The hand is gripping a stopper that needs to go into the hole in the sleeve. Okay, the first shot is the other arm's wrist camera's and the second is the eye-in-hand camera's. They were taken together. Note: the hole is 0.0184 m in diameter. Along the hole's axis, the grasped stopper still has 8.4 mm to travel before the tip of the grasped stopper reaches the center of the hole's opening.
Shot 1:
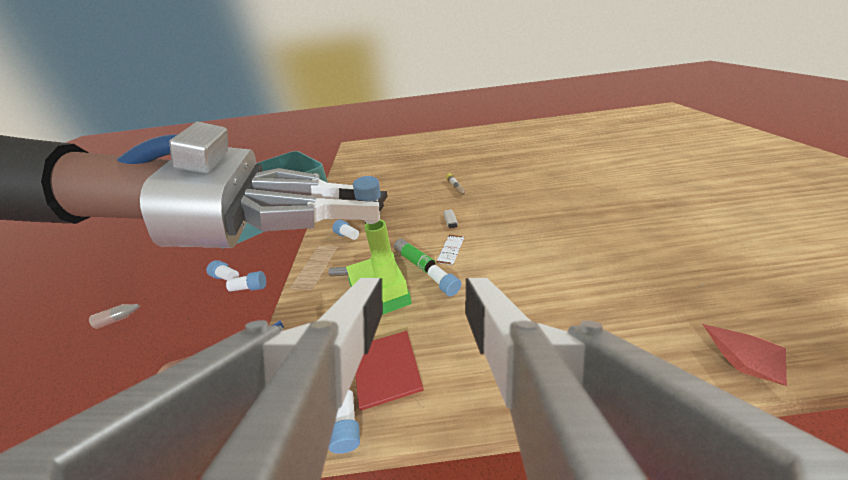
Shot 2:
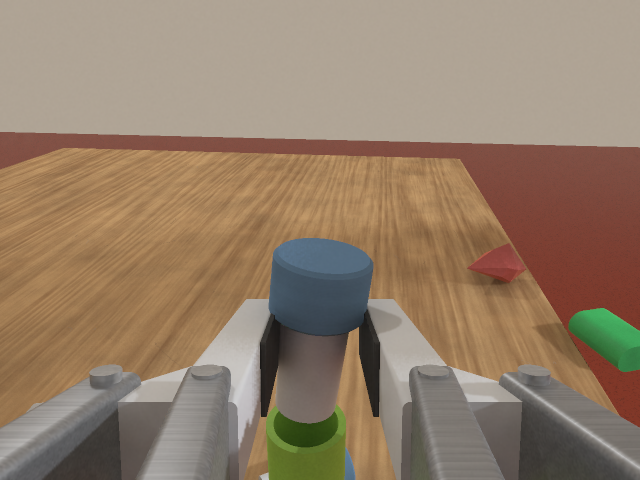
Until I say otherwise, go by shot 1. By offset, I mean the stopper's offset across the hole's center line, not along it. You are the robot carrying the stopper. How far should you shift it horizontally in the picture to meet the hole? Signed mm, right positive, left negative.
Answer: +1.4 mm

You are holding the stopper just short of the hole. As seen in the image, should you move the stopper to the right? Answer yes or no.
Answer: Yes

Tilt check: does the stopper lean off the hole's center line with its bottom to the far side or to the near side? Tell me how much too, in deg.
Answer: far side, 7°

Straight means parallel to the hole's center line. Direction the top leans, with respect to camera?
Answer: Toward the camera.

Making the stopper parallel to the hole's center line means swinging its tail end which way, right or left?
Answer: left

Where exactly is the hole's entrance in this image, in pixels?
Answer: (375, 225)

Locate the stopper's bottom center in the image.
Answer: (372, 218)

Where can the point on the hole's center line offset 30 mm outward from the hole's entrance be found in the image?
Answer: (369, 200)

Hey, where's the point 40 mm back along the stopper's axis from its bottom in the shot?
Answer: (366, 185)

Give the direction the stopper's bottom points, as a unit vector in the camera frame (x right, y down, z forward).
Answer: [0.02, 0.74, 0.67]

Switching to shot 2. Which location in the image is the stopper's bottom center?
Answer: (305, 402)

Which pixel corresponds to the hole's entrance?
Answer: (306, 422)

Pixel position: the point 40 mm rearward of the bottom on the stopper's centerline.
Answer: (322, 267)

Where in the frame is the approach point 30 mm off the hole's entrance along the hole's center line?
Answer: (304, 331)

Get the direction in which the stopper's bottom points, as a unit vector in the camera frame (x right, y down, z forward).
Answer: [-0.11, 0.93, 0.34]

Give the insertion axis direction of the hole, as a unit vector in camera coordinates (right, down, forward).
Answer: [0.00, 0.92, 0.39]

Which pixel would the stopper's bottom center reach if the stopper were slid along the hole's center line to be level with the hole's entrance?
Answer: (305, 425)

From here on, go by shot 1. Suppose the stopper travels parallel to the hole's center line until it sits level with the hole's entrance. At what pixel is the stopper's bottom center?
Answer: (373, 225)
